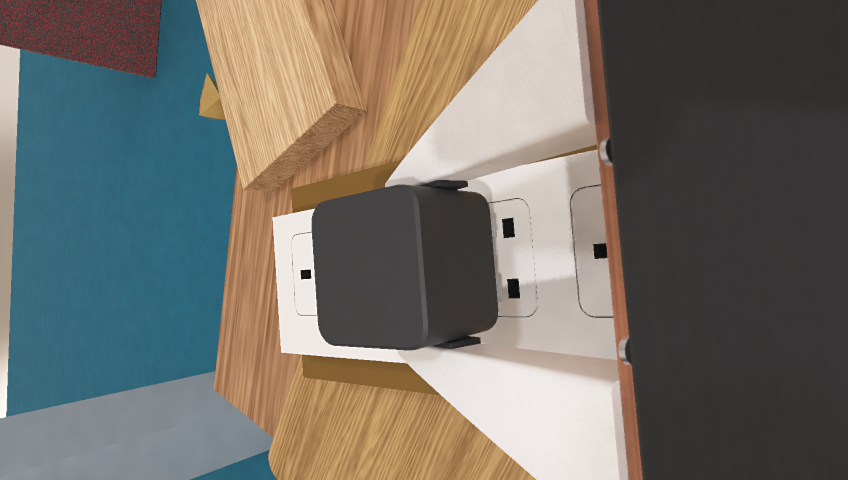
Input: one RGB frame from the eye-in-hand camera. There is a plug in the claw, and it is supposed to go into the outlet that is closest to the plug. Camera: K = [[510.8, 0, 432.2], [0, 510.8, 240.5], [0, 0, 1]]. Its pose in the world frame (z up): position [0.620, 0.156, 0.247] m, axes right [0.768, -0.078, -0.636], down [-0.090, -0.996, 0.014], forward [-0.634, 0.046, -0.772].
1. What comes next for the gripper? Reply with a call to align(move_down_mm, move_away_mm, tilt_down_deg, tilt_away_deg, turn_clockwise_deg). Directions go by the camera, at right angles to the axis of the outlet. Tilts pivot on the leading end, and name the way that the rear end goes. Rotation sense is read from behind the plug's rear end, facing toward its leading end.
align(-0.2, 0.1, 0, 0, 0)

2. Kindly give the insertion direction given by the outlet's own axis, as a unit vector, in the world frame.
[0.00, 0.00, -1.00]

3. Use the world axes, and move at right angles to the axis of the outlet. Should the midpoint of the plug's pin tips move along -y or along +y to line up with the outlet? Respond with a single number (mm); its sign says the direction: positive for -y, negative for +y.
-0.2

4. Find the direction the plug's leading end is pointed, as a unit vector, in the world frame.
[0.00, 0.00, -1.00]

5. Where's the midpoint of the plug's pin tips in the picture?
[472, 261]

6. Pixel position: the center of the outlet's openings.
[489, 259]

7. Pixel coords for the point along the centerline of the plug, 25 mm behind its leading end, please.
[427, 265]

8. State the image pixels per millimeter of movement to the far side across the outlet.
2.2

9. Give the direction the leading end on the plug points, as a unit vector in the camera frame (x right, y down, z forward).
[0.64, -0.01, 0.77]

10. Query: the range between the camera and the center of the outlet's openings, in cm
19.2 cm

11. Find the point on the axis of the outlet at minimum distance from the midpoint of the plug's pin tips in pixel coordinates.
[472, 261]

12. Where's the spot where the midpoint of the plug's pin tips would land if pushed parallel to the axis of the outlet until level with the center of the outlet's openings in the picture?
[489, 260]
